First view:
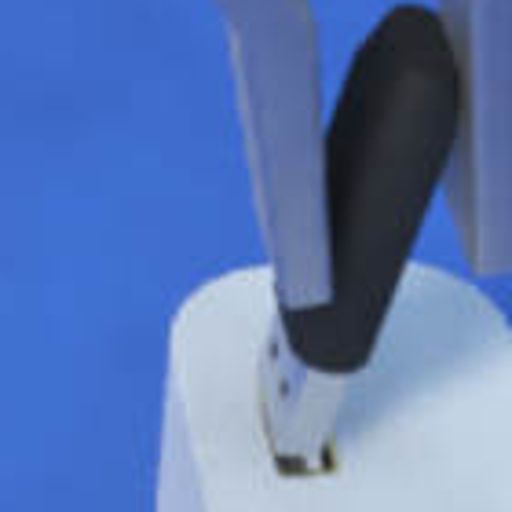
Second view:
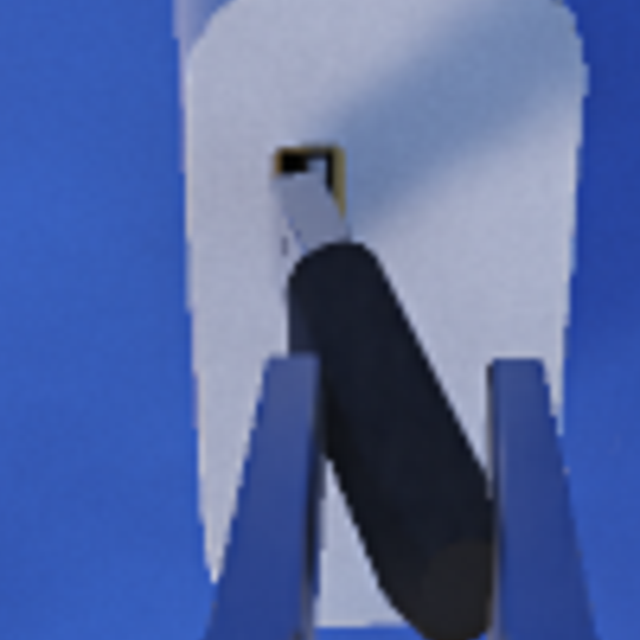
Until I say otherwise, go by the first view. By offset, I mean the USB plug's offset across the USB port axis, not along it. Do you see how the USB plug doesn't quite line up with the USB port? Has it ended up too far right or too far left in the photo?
It's ended up too far left.
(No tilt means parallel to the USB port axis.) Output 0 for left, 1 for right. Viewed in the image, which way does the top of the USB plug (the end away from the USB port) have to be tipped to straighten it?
0
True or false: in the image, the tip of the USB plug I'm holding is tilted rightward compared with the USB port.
False
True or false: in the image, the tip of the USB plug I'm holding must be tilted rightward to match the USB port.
True
